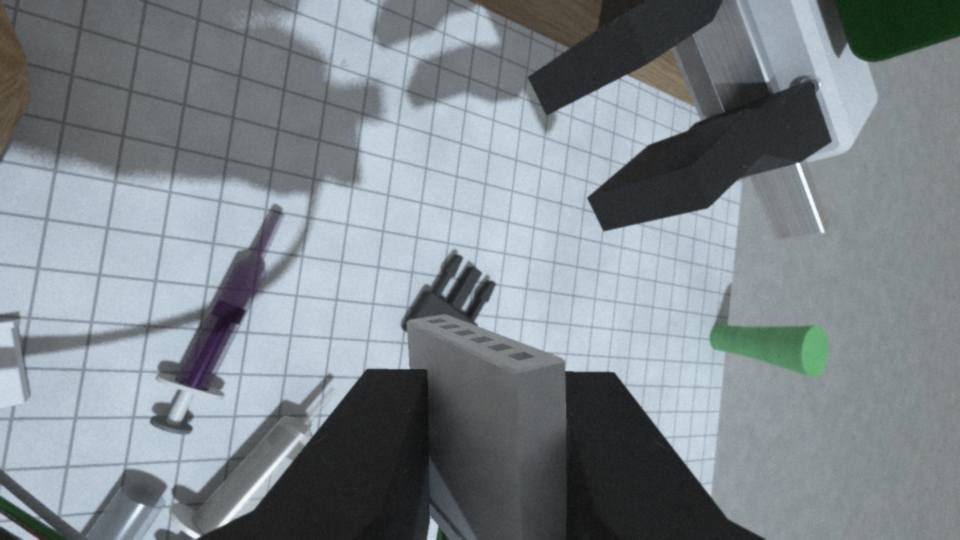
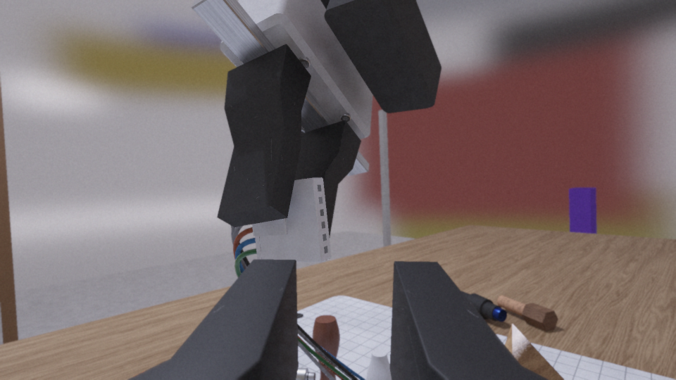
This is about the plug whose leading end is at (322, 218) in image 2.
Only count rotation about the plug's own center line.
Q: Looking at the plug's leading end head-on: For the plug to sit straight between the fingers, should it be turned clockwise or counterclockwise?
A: clockwise

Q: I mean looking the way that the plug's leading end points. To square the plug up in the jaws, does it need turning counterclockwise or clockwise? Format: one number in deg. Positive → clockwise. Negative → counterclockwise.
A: -32
